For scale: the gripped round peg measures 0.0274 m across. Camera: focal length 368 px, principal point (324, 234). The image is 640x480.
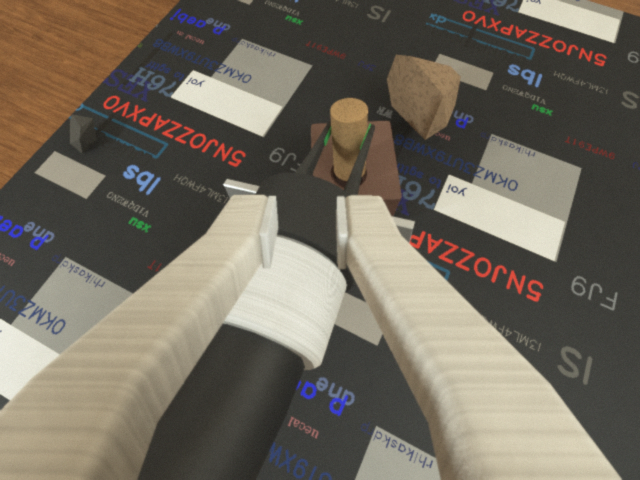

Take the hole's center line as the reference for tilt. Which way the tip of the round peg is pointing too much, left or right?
It points too much to the right.
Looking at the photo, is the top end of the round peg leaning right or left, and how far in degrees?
Left, 6°
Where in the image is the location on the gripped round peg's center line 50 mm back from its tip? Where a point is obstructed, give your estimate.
(349, 123)
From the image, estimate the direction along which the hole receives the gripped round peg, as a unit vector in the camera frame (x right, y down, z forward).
[-0.01, 0.38, 0.93]
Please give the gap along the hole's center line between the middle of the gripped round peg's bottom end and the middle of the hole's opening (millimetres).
3.8 mm
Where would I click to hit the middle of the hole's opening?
(348, 172)
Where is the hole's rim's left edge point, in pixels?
(333, 170)
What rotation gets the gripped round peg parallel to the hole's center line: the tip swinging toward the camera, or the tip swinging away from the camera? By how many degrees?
Away, 10°
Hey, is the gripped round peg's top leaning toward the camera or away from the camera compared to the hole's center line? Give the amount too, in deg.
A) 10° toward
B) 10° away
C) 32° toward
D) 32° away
B
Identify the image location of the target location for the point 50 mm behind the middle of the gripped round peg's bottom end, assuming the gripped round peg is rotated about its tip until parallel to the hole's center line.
(354, 132)
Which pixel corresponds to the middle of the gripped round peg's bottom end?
(349, 169)
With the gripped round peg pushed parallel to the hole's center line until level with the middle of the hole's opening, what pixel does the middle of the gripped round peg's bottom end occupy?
(349, 171)
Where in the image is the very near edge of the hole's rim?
(347, 186)
